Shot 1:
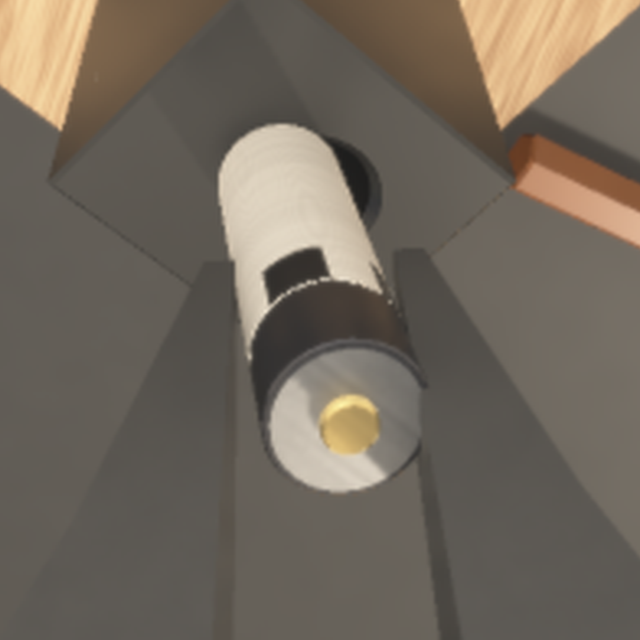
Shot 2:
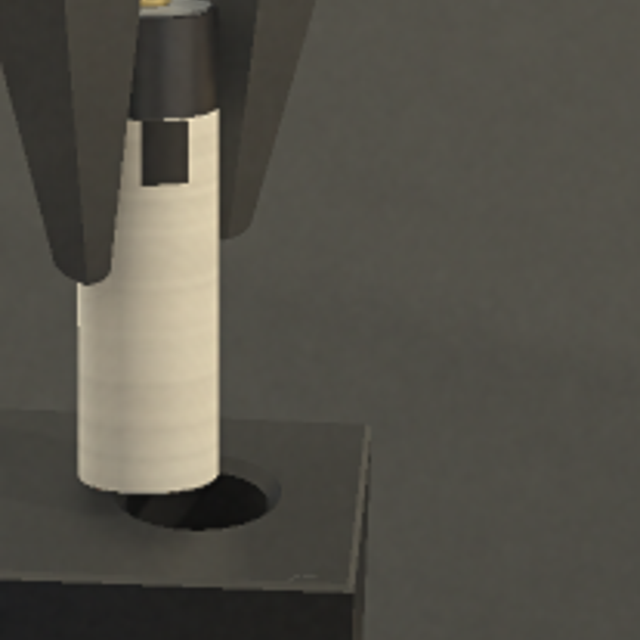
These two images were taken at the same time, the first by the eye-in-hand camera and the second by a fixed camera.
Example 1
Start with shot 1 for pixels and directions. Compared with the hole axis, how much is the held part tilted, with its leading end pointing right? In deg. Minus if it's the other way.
-6
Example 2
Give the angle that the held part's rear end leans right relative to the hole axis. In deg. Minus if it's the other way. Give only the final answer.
6
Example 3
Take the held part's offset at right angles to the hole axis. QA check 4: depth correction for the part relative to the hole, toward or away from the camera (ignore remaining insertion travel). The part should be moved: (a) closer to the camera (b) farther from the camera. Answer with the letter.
b
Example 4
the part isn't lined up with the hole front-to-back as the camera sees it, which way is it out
forward, toward the camera
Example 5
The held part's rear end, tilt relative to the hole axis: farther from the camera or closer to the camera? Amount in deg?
Closer, 9°
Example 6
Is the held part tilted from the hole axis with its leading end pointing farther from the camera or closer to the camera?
Farther
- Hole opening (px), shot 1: (309, 198)
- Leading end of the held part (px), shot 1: (278, 180)
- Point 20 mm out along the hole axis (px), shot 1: (315, 303)
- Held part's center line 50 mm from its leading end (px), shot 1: (348, 421)
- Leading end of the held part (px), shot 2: (148, 477)
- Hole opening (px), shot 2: (197, 491)
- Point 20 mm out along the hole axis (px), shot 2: (201, 317)
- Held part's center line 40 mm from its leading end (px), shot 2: (147, 100)
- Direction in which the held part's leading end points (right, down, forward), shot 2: [-0.04, 0.98, 0.20]
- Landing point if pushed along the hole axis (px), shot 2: (148, 489)
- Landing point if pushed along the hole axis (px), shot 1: (278, 174)
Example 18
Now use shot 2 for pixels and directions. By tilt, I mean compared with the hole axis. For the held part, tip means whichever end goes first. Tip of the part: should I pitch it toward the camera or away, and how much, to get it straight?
Away, 11°
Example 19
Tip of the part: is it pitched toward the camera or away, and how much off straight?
Toward, 11°
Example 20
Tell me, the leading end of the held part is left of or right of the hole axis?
Left
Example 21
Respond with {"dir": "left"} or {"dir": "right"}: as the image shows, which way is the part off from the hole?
{"dir": "left"}
